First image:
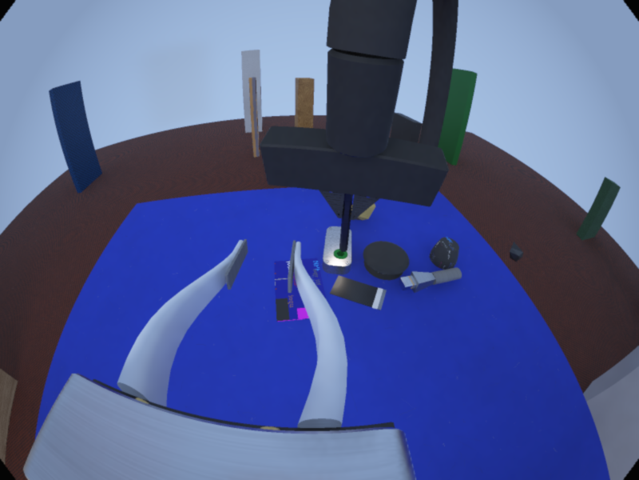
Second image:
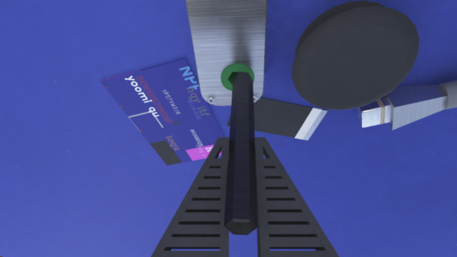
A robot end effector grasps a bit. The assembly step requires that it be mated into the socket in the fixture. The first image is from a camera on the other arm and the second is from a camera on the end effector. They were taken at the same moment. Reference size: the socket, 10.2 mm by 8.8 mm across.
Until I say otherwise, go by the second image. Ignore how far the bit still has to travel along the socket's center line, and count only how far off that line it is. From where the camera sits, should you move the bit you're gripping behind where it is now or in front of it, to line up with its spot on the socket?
Behind

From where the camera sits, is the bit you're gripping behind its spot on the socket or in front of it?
In front

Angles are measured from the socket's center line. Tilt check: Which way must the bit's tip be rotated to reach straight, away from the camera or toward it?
The tip must be rotated 4° toward the camera.

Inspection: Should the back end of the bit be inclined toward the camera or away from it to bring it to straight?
The back end should be inclined 4° away from the camera.

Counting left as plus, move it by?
2.7 mm

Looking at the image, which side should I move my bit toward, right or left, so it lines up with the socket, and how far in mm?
Left, 2.7 mm
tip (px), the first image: (343, 250)
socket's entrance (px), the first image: (340, 253)
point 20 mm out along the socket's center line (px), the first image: (342, 240)
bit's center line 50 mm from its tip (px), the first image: (346, 213)
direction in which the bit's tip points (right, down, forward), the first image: [-0.02, 0.81, 0.58]
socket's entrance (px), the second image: (237, 78)
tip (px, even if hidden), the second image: (242, 79)
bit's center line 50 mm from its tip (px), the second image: (241, 153)
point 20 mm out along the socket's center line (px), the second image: (237, 105)
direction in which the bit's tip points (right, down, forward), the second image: [0.05, -0.67, 0.74]
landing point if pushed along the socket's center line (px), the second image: (242, 74)
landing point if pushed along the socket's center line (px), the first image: (342, 252)

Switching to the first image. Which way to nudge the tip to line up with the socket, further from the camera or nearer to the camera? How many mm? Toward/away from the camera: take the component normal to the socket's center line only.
nearer, 2.8 mm

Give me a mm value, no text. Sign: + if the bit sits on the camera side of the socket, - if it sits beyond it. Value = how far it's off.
-2.8

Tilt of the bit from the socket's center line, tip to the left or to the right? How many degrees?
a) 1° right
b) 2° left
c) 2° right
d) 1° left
c

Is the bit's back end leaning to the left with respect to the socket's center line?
yes
